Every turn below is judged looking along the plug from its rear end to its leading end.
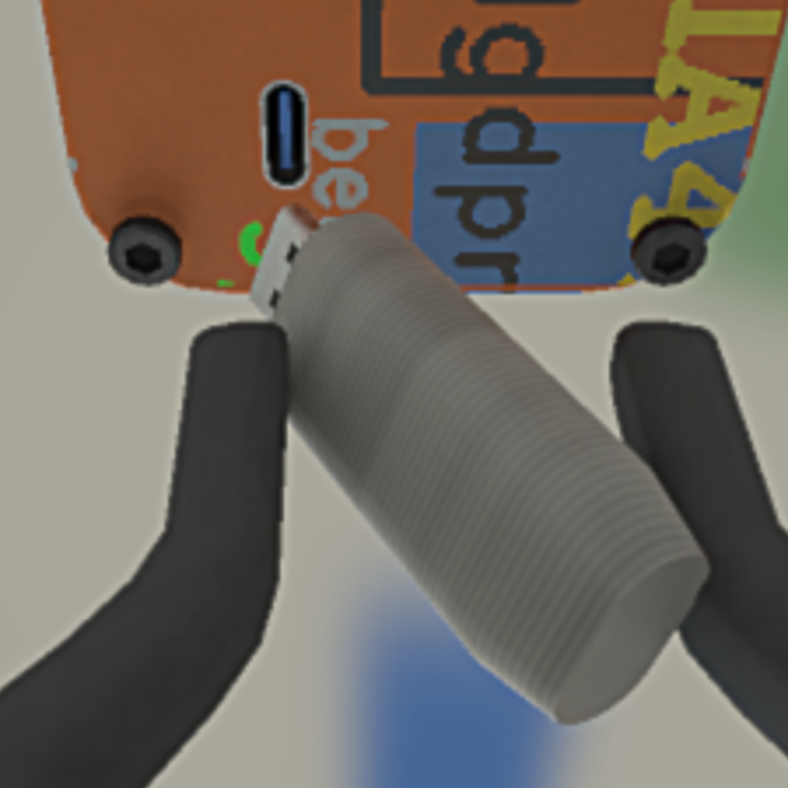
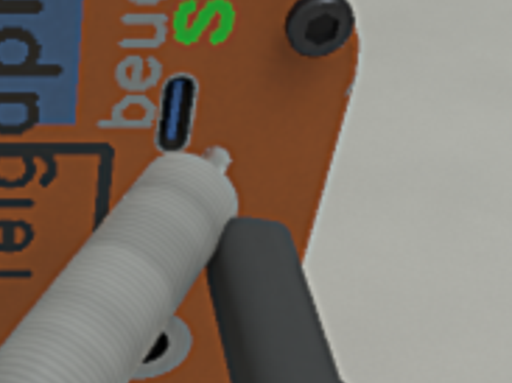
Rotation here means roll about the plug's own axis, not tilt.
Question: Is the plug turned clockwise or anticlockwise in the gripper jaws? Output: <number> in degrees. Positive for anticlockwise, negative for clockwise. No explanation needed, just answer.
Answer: -23.6
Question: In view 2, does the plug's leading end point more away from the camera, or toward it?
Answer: Away
